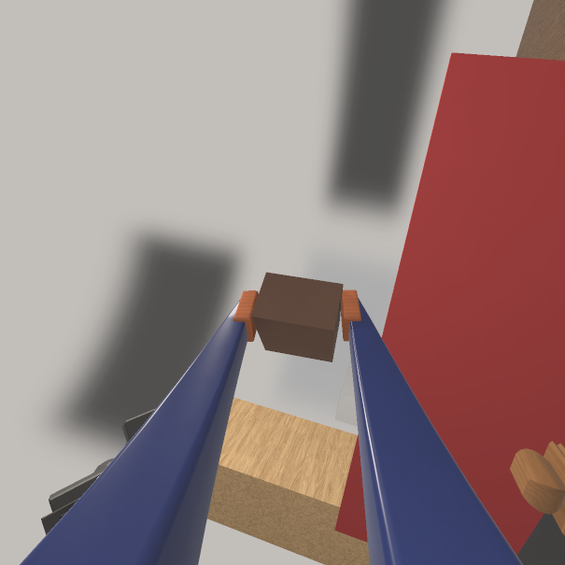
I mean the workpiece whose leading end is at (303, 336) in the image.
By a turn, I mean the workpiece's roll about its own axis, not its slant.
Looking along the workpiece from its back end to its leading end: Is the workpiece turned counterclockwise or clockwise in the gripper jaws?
Clockwise
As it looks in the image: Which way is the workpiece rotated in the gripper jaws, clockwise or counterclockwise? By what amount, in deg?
11.0 deg clockwise
